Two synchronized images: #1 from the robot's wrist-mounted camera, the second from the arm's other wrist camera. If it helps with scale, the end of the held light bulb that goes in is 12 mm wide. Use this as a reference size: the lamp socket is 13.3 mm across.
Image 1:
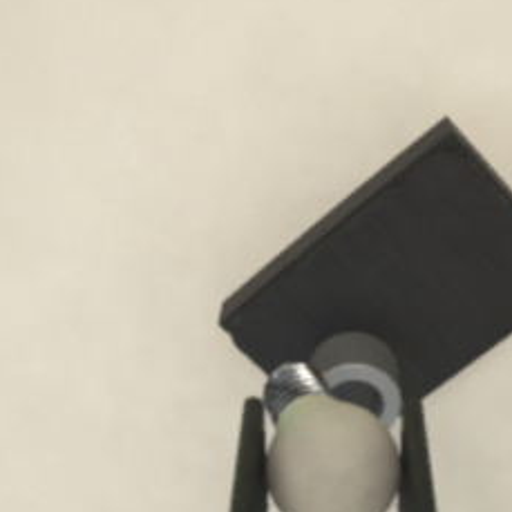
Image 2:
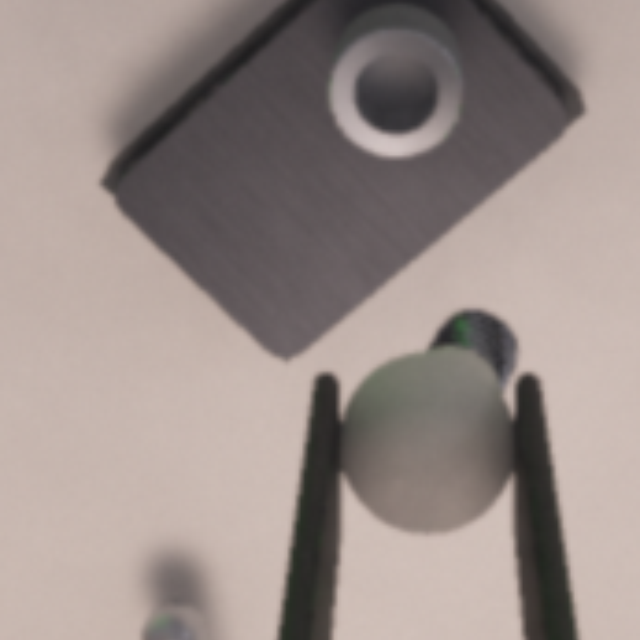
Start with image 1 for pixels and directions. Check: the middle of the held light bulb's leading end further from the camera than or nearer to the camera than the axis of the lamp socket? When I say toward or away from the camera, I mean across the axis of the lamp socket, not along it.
nearer
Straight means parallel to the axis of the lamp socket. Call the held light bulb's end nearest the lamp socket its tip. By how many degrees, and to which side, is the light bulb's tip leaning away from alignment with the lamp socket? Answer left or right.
16 degrees, left
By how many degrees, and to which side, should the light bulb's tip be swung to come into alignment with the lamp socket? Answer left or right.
16 degrees, right
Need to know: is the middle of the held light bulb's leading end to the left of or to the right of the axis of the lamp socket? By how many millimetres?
left, 12.0 mm
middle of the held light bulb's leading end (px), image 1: (293, 389)
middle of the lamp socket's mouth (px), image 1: (354, 405)
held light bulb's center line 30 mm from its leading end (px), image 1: (341, 485)
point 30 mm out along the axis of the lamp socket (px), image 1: (356, 487)
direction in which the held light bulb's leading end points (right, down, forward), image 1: [-0.28, -0.56, 0.78]
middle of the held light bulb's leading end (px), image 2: (478, 345)
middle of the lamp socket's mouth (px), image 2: (395, 94)
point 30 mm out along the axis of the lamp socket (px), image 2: (391, 165)
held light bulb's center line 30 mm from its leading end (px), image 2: (416, 461)
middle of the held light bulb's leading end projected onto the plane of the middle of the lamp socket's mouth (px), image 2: (471, 244)
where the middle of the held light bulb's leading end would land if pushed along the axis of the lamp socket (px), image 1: (298, 304)
